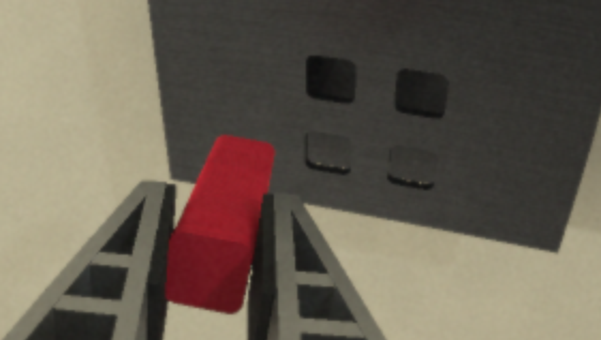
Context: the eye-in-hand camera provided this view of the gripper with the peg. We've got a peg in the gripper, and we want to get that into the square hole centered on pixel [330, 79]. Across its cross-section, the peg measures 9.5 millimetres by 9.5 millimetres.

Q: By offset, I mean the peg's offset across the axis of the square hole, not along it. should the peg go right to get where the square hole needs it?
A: yes
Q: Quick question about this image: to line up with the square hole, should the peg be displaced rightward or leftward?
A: It should be displaced rightward.
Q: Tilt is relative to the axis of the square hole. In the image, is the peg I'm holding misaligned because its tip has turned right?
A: No
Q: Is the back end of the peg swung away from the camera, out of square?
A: No
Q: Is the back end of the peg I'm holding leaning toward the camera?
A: Yes.
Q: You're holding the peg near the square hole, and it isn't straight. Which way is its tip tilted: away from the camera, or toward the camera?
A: away
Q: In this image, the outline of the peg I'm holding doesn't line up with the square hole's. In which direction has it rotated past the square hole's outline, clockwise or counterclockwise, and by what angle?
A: Clockwise, 7.5°.
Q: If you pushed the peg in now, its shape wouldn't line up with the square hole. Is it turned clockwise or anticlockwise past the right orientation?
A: It's turned clockwise past it.
